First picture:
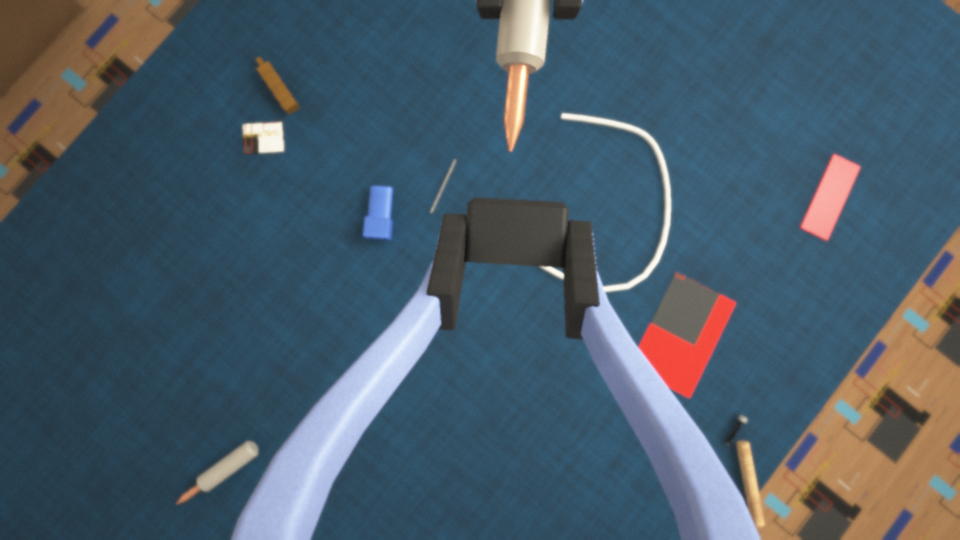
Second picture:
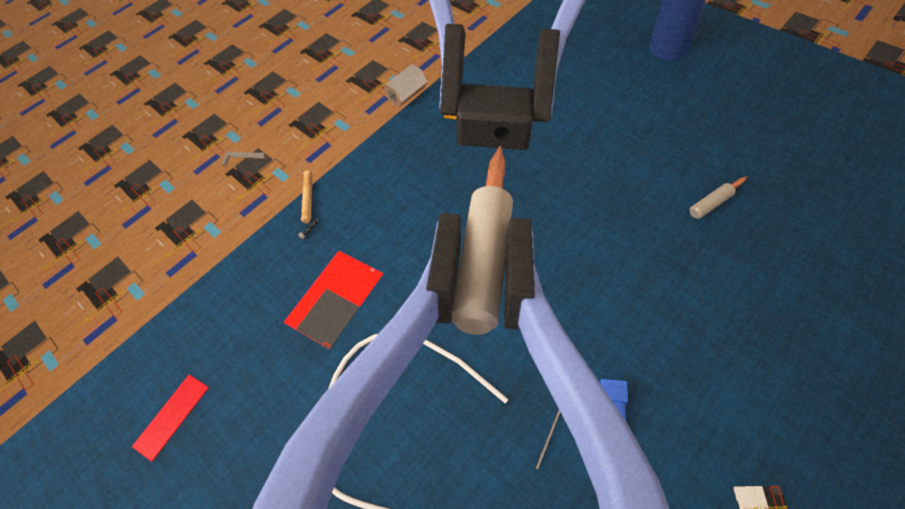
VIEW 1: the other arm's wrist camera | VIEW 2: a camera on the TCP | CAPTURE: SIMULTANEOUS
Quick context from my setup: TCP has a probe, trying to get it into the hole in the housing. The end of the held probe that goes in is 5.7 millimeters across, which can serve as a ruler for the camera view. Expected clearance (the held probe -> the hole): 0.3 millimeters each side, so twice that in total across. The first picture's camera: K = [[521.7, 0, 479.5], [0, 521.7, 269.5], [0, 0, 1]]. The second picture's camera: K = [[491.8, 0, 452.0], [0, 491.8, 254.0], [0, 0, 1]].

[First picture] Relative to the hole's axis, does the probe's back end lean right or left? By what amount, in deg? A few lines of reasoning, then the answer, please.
Leading end at [510, 151]
30 mm back along its center line: [521, 45]
If it were straight, that would be at [516, 45]
The difference has a component of 4.9 px right
At about 3.54 px/mm, that's 4.9 / 3.54 = 1.4 mm
Its back end leans asin(1.4 / 30) = 3° that way, so its leading end points left
Final answer: Right, 3°
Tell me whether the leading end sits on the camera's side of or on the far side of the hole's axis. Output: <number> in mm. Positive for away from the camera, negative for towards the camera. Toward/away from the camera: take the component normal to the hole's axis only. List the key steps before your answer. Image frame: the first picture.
The first picture: leading end at [510, 151], hole at [506, 201]
The second picture: leading end at [500, 147], hole at [502, 133]
Let g be the gap along the axis, d the offset away from the first picture's camera, and s the offset to the right in the first picture
s ≈ 0.2 mm
In the first picture it looks 14.1 mm out along the axis: 0.99 g - 0.11 d = 14.1
In the second picture it looks 4.8 mm out along the axis: 0.66 g + 0.75 d + 0.01 s = 4.8
Solving: g = 13.6 mm, d = -5.6 mm
Final answer: -5.6
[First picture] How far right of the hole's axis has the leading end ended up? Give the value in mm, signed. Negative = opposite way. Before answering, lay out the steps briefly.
Leading end at [510, 151], hole at [506, 201]
Gap along the axis ≈ 13.5 mm
Pushed straight in, it lands at [507, 199]
Its miss has a component of 0.7 px right
Scale that way ≈ 3.46 px/mm
Offset = 0.7 / 3.46 = 0.2 mm
Final answer: 0.2
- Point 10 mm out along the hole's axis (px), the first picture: [508, 167]
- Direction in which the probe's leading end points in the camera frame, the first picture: [-0.11, 0.99, 0.02]
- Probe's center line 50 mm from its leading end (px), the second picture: [482, 261]
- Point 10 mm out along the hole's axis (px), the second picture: [500, 151]
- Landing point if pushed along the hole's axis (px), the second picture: [502, 121]
